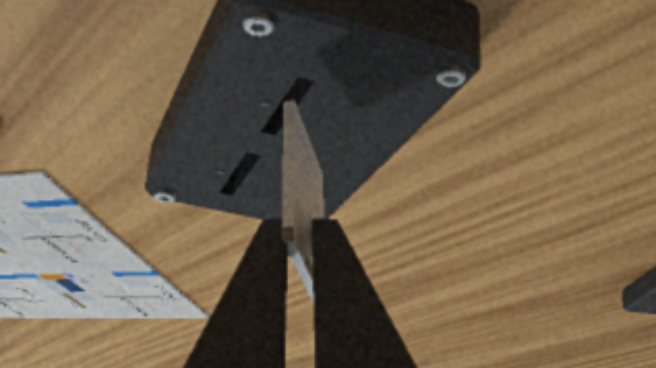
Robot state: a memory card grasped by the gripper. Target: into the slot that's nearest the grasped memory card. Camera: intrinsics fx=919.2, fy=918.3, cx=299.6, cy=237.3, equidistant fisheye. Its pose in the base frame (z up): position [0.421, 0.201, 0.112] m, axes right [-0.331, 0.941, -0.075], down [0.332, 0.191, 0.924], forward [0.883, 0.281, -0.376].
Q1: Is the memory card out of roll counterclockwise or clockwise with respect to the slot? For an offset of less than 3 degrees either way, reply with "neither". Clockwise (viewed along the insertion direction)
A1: Counterclockwise
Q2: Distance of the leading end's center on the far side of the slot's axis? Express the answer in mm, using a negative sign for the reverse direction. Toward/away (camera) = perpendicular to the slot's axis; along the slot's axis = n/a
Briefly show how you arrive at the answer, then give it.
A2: Leading end at (304, 138), slot at (286, 107)
Gap along the axis ≈ 10.1 mm
Pushed straight in, it lands at (307, 96)
Its miss has a component of 13.8 px toward the camera
Scale that way ≈ 2.42 px/mm
Offset = 13.8 / 2.42 = 5.7 mm
Answer: -5.7
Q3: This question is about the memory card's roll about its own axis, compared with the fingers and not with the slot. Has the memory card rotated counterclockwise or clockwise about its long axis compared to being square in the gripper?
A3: Counterclockwise
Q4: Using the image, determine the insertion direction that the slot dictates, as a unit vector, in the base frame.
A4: [0.00, 0.00, -1.00]
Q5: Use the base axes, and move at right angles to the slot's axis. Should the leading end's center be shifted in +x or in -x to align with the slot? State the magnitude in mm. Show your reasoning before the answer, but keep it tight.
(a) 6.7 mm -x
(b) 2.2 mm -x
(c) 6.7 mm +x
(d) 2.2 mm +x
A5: Move right ≈ -4.3 mm, along [-0.29, 0.96, 0.00]
Move away from the camera ≈ 5.7 mm, along [0.96, 0.29, 0.00]
x: -4.3 × -0.29 + 5.7 × 0.96 = 6.7 mm
Answer: c
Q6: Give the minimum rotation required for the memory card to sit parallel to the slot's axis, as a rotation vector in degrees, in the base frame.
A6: [0, 12, 0]
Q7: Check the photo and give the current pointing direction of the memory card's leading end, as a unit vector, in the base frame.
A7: [0.21, -0.01, -0.98]
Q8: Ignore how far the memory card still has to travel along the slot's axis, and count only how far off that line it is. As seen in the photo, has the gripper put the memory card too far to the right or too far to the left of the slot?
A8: It has put it too far to the right.
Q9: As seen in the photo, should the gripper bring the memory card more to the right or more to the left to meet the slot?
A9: It should bring it more to the left.
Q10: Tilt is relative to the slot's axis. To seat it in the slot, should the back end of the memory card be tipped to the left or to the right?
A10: left
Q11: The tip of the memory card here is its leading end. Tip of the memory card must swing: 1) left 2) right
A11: 2
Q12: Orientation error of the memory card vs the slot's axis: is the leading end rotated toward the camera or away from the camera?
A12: Away
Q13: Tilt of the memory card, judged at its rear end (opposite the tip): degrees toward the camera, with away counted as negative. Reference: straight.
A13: 11°
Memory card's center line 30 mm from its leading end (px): (304, 265)
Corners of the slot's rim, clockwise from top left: (297, 76), (315, 81), (275, 135), (260, 132)
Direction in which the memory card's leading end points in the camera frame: [0.00, -0.84, 0.55]
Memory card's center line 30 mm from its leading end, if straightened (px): (292, 279)
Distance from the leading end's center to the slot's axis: 7.1 mm
